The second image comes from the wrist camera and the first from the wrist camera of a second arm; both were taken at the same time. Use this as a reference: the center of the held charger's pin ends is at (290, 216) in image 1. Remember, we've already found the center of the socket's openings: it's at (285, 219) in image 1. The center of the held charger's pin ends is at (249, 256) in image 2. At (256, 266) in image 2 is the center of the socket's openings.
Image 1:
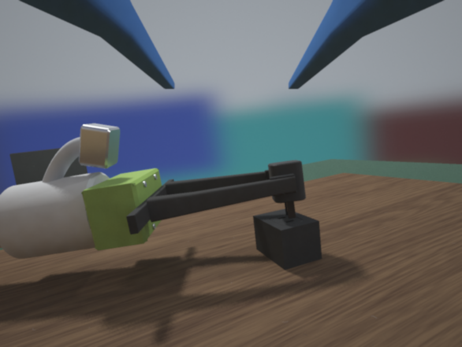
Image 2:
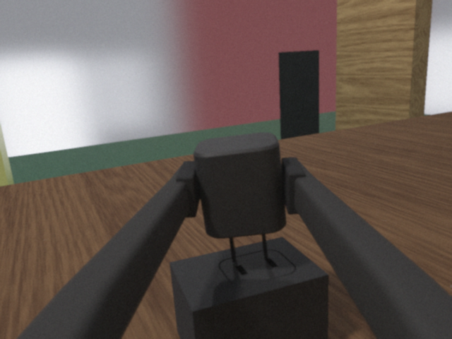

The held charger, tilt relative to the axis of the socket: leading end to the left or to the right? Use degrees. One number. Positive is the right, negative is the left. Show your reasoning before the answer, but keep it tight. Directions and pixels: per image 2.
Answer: Leading end at (249, 256)
30 mm back along its center line: (241, 186)
If it were straight, that would be at (246, 185)
The difference has a component of 5.1 px to the left
At about 2.64 px/mm, that's 5.1 / 2.64 = 1.9 mm
Its rear end leans asin(1.9 / 30) = 4° that way, so its leading end points to the right
So: 4
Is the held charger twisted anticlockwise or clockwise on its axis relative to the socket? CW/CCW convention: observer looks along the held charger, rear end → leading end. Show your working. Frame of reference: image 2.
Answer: Across its leading end, its midline runs from (232, 258) to (267, 254)
Matched to the socket, that would run from (233, 261) to (265, 251)
So it's rolled about 21° clockwise
So: Clockwise
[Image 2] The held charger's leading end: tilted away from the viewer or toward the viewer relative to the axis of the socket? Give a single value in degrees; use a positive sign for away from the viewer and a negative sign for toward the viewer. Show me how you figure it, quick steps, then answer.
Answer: Leading end at (249, 256)
30 mm back along its center line: (241, 186)
If it were straight, that would be at (246, 185)
The difference has a component of 0.7 px toward the viewer
At about 0.81 px/mm, that's 0.7 / 0.81 = 0.9 mm
Its rear end leans asin(0.9 / 30) = 2° that way, so its leading end points away from the viewer
So: 2
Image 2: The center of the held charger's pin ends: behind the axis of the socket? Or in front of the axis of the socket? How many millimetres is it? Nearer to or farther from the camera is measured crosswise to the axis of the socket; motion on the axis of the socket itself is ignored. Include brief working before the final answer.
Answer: Image 2: leading end at (249, 256), socket at (256, 266)
Image 1: leading end at (290, 216), socket at (285, 219)
Let g be the gap along the axis, d the offset away from image 2's camera, and s the offset to the right in image 2
s ≈ -2.4 mm
In image 2 it looks 3.8 mm out along the axis: 0.87 g + 0.49 d = 3.8
In image 1 it looks 4.5 mm across the axis (right is positive): 0.99 d + 0.12 s = 4.5
Solving: g = 1.6 mm, d = 4.8 mm
So: Behind, 4.8 mm
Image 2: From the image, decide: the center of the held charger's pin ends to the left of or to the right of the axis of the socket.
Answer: Left
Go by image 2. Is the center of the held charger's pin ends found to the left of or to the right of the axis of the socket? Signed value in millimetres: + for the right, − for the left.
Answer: -2.4
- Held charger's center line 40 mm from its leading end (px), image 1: (285, 170)
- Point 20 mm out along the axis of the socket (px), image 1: (283, 197)
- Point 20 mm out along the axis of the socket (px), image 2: (254, 218)
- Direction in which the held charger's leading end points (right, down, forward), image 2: [0.13, 0.95, 0.29]
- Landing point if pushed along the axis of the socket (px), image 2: (250, 260)
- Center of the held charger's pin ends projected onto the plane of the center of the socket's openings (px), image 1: (290, 218)
